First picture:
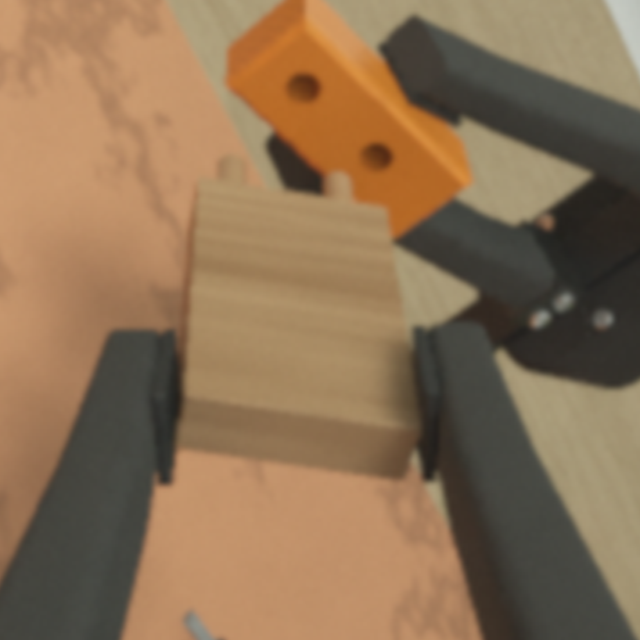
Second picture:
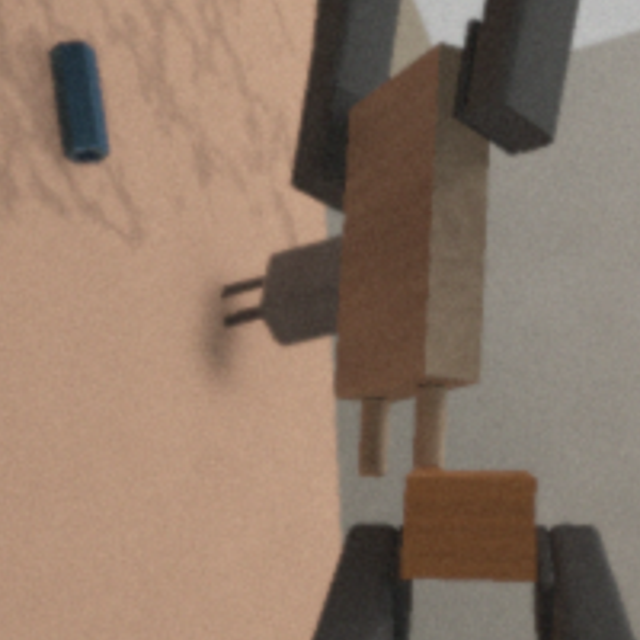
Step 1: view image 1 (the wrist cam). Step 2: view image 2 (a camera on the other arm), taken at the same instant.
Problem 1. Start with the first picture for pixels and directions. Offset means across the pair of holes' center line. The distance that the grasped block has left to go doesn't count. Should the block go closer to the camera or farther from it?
Closer
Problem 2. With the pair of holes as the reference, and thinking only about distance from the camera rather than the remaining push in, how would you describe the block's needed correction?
Closer to the camera
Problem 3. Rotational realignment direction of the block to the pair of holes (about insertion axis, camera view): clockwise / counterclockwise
clockwise
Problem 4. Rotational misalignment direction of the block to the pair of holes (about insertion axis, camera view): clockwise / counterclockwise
counterclockwise
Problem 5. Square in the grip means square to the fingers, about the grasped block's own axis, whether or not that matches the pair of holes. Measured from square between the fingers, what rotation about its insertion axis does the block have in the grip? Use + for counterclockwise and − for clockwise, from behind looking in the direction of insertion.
-13°
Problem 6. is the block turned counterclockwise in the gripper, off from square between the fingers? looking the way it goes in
no
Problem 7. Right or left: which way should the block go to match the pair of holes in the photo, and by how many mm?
Right, 10.5 mm
